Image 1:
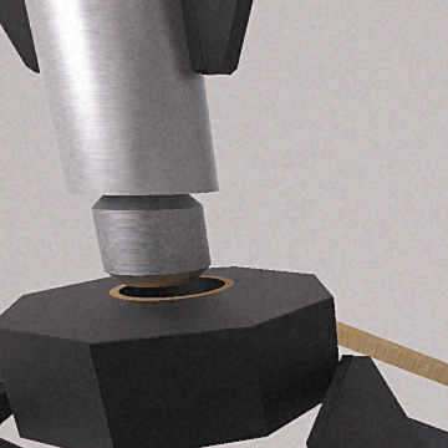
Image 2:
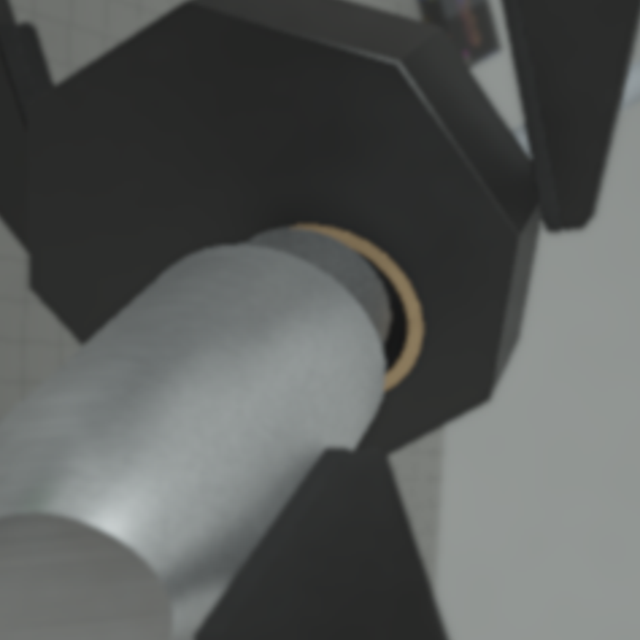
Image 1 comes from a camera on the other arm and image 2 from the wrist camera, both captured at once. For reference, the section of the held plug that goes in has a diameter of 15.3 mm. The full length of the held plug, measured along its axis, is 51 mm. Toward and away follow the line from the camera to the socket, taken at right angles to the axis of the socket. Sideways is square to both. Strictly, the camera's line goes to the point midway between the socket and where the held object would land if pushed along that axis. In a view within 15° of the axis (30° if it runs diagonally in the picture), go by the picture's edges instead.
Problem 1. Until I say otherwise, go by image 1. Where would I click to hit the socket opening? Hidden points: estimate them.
[173, 286]

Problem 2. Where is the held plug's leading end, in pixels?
[161, 280]

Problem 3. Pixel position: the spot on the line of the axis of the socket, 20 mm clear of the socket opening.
[151, 160]

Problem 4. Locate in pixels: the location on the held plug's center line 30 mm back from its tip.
[126, 76]

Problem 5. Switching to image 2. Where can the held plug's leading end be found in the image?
[315, 294]

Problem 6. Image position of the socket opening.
[326, 316]

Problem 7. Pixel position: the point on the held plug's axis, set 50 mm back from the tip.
[72, 590]

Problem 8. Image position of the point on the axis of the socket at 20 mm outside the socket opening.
[254, 404]

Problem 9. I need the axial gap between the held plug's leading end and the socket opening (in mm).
1.7 mm

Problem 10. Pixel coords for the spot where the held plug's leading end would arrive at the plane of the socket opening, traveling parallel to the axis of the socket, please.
[321, 288]

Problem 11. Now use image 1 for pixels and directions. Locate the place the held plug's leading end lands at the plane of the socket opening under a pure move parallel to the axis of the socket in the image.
[163, 290]

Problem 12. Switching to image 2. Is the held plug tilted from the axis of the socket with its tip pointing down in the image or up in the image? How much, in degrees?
Up, 1°

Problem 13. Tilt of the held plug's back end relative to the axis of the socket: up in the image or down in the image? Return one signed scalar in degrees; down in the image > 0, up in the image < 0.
1

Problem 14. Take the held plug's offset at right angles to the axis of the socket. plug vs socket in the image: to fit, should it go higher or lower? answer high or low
low

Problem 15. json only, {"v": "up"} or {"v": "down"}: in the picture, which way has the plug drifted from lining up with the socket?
{"v": "up"}
